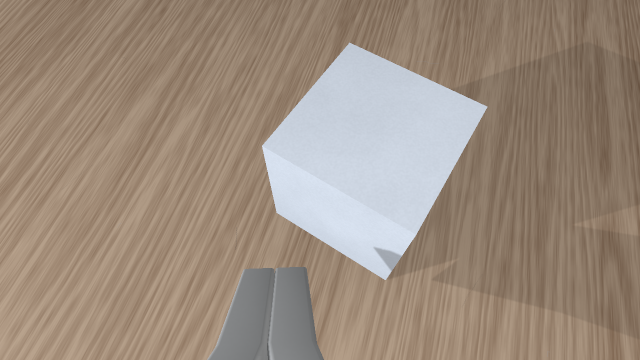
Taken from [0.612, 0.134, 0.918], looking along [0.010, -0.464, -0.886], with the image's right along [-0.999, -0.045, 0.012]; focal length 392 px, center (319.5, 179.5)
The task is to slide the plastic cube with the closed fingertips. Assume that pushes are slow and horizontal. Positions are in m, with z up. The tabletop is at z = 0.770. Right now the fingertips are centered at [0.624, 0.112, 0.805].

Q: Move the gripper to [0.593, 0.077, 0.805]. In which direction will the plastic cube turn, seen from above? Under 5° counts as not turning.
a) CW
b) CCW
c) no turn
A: b

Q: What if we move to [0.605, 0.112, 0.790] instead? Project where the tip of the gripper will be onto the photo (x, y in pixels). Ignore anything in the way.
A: [338, 305]

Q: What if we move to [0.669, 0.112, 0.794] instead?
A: [133, 293]

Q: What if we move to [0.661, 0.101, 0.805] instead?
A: [155, 251]
